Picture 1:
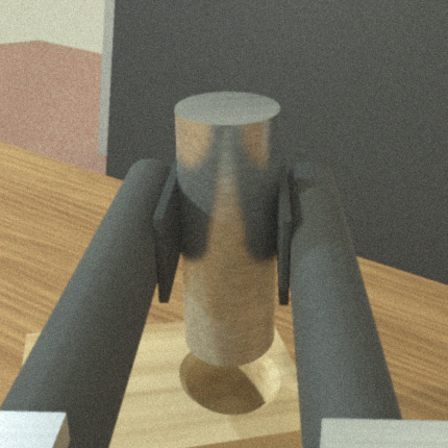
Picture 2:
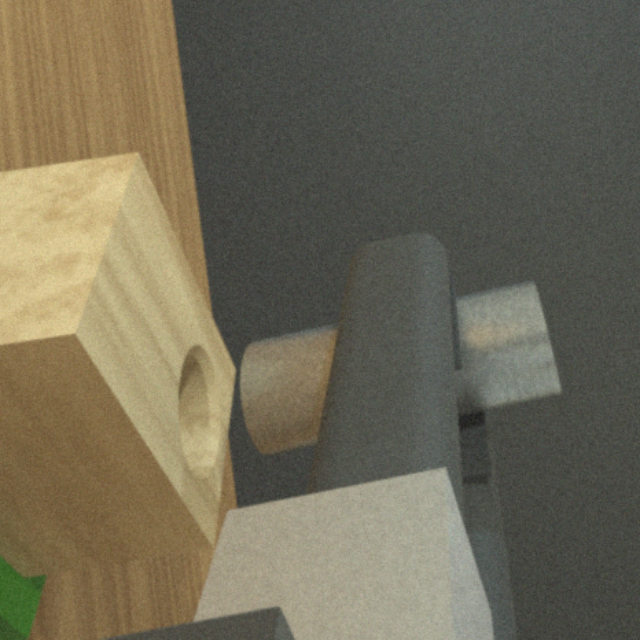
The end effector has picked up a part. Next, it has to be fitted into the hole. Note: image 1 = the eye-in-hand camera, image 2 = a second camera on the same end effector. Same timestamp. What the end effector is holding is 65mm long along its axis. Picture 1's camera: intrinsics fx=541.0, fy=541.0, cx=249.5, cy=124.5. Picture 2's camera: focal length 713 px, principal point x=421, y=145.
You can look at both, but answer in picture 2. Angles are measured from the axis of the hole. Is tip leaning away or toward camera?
away

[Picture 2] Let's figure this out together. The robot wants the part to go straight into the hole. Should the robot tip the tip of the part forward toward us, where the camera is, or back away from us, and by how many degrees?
Forward toward us, 7.1 degrees.

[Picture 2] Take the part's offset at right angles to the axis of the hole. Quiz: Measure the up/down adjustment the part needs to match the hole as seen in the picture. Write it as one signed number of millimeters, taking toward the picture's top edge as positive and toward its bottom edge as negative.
-1 mm

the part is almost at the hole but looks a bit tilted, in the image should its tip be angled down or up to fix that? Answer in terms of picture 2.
its tip should be angled up.

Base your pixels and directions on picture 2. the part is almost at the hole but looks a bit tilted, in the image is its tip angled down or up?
its tip is angled down.

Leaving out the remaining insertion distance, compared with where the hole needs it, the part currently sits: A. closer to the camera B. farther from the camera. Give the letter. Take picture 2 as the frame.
A
